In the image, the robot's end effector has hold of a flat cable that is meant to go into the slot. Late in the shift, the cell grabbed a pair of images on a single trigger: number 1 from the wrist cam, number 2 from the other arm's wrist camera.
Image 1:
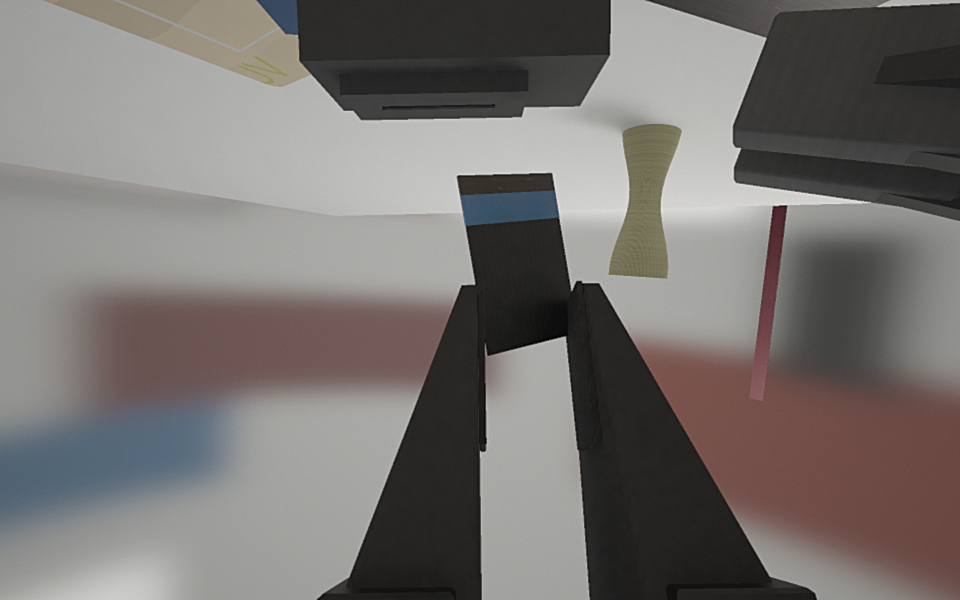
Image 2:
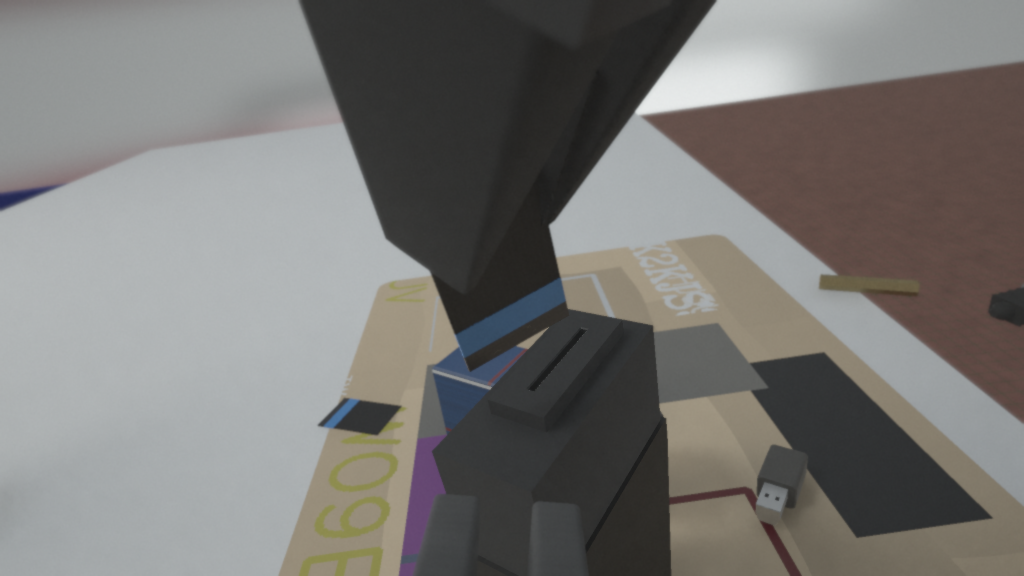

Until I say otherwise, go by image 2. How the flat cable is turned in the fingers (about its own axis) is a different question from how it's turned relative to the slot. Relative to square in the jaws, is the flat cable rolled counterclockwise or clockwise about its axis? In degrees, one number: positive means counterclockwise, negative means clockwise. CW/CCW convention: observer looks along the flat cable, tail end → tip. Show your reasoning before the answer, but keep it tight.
Across its tip, its midline runs from (470, 370) to (567, 315)
Square in the fingers, that would run from (488, 383) to (548, 305)
So it's rolled about 27° clockwise
=> -27

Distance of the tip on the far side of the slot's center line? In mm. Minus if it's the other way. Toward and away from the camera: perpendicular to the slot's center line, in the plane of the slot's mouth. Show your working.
Image 2: tip at (520, 342), slot at (559, 357)
Image 1: tip at (507, 174), slot at (438, 107)
Let g be the gap along the axis, d the offset away from image 2's camera, and s the offset to the right in image 2
s ≈ -7.5 mm
In image 2 it looks 4.2 mm out along the axis: 0.8 g + 0.59 d + 0.02 s = 4.2
In image 1 it looks 14.1 mm across the axis (right is positive): -0.72 d - 0.7 s = 14.1
Solving: g = 14.5 mm, d = -12.3 mm
=> -12.3

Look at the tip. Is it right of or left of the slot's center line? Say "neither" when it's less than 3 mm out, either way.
left

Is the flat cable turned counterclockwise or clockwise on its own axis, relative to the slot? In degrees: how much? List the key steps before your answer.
Across its tip, its midline runs from (470, 370) to (567, 315)
Matched to the slot, that would run from (488, 383) to (547, 305)
So it's rolled about 28° clockwise
=> 28° clockwise

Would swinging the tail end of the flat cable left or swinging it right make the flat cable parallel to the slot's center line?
right

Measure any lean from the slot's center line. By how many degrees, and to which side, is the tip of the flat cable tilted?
3° to the right

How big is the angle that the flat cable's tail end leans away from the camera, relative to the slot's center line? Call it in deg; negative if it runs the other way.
-9

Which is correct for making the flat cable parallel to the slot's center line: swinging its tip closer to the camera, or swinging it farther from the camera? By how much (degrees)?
9° closer
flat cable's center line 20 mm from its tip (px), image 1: (522, 268)
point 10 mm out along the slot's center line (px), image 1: (439, 155)
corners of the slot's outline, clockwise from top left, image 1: (380, 106), (495, 104), (494, 107), (382, 109)
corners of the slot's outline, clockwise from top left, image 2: (581, 327), (586, 329), (533, 390), (527, 388)
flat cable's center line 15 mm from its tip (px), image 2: (502, 284)
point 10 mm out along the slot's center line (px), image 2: (552, 320)
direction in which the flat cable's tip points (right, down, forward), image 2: [0.22, 0.76, 0.61]
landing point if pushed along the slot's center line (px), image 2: (532, 398)
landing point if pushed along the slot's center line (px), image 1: (506, 102)
